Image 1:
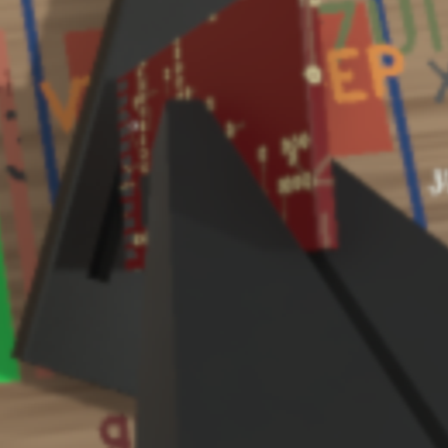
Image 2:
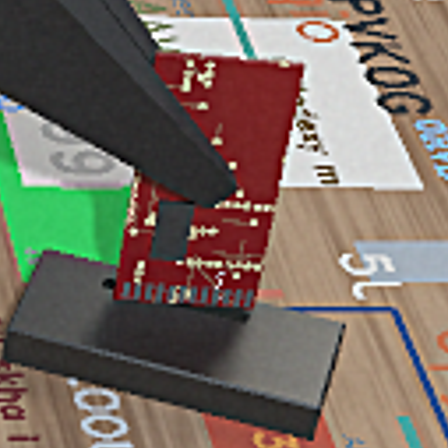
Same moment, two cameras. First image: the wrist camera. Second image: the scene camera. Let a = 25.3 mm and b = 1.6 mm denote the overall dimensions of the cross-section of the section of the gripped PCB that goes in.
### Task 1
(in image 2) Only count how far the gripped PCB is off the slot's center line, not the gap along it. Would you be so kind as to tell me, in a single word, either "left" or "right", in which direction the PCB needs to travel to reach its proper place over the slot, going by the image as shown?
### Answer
left
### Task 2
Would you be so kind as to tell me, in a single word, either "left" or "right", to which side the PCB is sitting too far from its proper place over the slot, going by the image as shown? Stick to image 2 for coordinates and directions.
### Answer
right
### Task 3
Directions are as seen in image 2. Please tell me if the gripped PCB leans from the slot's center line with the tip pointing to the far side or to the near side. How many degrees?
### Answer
0 deg
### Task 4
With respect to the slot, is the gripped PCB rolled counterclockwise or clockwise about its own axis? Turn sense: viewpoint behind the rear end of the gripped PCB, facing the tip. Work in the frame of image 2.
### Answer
counterclockwise
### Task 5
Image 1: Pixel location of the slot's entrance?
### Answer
[124, 184]
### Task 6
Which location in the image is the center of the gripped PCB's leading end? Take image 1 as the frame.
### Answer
[127, 173]
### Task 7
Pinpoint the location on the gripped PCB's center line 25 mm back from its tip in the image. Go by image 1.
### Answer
[201, 145]
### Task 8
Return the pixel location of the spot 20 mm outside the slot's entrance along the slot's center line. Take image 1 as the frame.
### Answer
[180, 164]
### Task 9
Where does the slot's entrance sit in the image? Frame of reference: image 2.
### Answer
[175, 300]
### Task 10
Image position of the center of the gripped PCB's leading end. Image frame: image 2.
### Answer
[183, 301]
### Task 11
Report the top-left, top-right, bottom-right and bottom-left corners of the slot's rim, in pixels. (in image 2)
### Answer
[105, 277], [250, 314], [246, 323], [101, 286]
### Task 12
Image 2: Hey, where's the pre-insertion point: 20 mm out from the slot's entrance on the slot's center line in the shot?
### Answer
[193, 208]
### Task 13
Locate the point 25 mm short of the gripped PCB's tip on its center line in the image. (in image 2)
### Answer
[205, 185]
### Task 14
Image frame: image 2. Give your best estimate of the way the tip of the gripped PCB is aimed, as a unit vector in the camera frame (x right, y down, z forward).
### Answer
[-0.12, 0.79, 0.59]
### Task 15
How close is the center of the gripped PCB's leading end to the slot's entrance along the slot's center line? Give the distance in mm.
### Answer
0 mm
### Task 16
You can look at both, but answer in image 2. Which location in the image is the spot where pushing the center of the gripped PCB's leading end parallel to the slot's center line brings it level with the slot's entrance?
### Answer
[183, 302]
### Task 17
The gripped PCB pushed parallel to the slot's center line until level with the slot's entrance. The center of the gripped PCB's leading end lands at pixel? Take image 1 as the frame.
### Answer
[126, 174]
